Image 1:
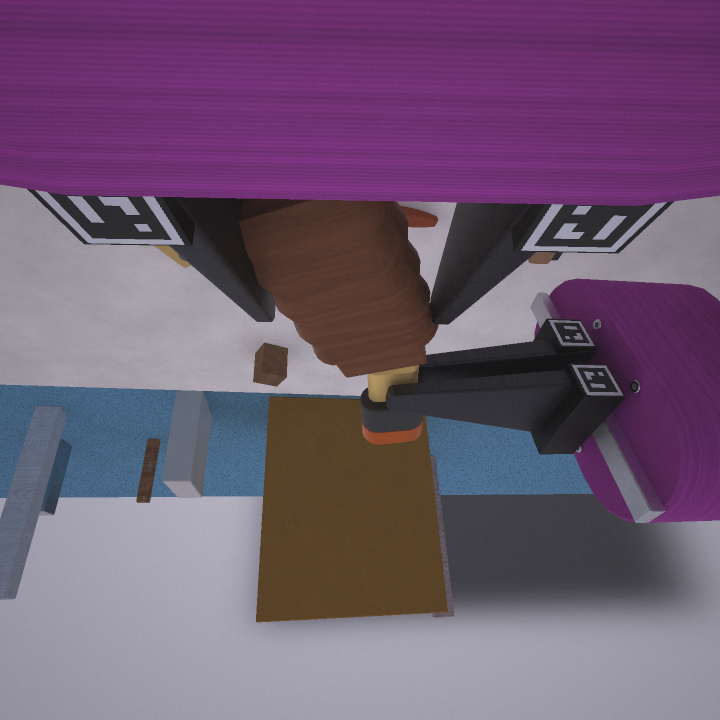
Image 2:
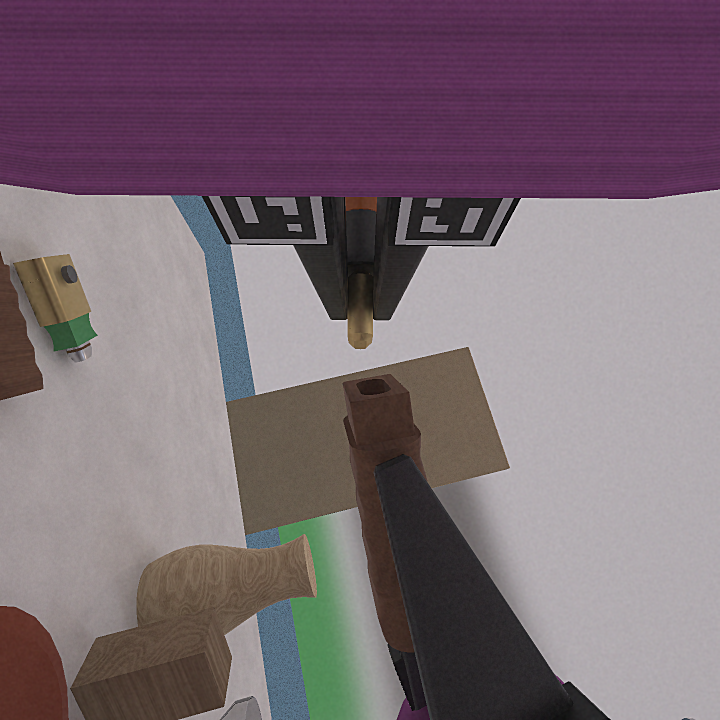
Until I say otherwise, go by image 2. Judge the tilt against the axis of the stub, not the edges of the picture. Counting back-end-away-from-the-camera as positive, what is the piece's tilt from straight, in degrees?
17.0 degrees
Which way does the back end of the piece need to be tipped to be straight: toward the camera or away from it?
The back end needs to be tipped toward the camera.
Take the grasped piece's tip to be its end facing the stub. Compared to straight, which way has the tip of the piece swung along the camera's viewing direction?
Toward the camera
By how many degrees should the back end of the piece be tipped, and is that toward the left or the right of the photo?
8.8°, toward the left.
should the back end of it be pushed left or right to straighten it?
left
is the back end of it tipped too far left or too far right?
right
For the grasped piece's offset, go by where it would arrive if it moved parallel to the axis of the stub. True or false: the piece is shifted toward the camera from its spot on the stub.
False
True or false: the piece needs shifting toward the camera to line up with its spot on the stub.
True
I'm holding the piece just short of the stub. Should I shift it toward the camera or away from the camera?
I should shift it toward the camera.
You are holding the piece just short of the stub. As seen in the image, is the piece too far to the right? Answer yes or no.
Yes
